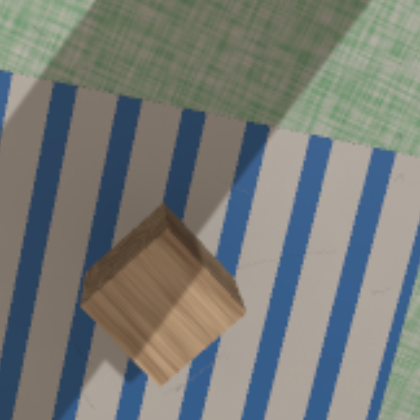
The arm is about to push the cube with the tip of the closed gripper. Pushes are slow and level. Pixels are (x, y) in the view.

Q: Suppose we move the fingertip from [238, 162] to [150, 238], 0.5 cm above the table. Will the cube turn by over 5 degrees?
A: Yes.
